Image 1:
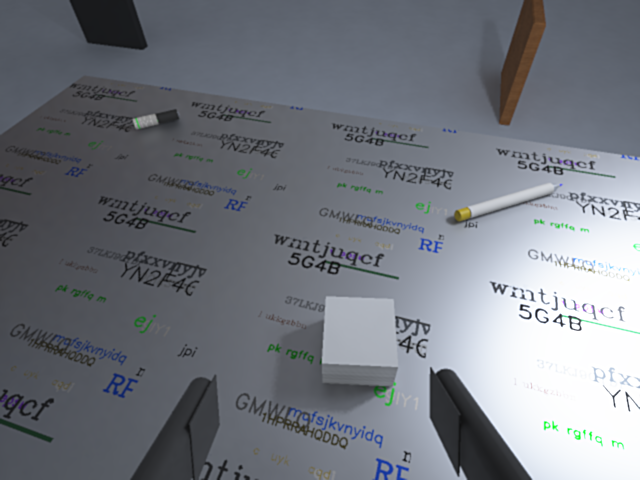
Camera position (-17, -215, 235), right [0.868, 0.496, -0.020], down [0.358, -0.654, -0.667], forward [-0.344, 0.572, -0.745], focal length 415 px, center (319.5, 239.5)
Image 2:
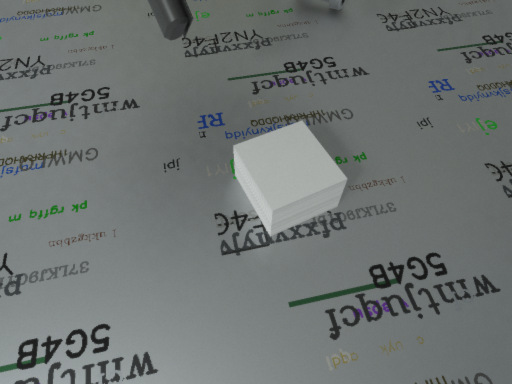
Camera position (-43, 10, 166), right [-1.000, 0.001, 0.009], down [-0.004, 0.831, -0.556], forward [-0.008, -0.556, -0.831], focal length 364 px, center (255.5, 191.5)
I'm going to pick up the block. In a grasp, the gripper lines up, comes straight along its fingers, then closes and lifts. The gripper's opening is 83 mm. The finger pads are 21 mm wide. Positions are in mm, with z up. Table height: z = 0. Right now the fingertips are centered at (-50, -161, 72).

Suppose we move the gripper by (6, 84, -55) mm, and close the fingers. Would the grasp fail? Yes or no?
Yes

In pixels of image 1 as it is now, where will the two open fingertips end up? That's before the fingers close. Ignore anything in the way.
(333, 317) and (470, 312)

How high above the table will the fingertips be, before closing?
17 mm
